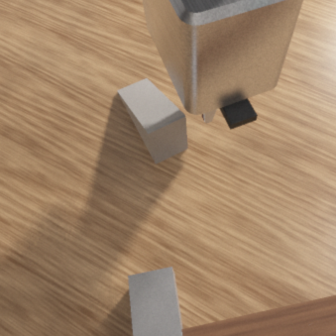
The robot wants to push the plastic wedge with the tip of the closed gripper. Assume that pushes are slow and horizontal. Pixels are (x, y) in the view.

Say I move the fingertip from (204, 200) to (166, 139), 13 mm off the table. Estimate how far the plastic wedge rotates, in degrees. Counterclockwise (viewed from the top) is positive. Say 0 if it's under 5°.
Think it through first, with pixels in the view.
In the view, it goes mostly up.
The center of mass is at (154, 119).
The push's line passes through the center of mass.
Pushing up, through the center of mass, slides it with almost no turn.
Answer: 0
